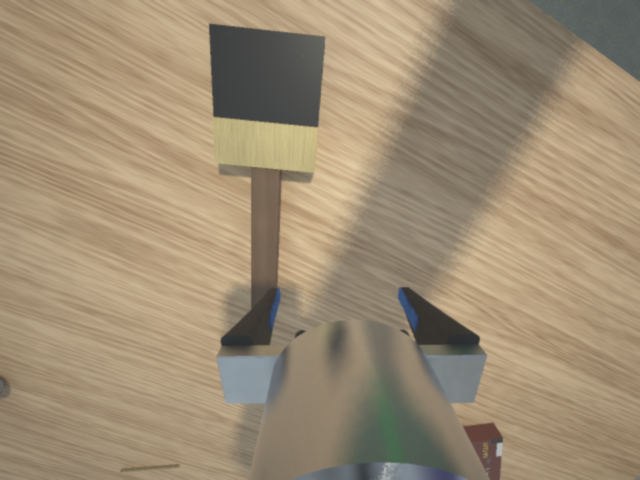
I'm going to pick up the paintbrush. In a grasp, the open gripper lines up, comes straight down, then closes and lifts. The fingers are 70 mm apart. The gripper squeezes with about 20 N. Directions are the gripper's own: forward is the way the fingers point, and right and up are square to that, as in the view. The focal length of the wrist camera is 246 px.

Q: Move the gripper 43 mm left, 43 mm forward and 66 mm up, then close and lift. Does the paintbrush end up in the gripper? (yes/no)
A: yes

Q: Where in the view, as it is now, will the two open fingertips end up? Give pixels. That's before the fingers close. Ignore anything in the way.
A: (219, 172) and (323, 171)

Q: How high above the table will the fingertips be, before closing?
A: 3 mm

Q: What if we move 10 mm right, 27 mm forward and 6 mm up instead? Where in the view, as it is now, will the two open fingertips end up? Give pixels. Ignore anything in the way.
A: (300, 265) and (402, 264)
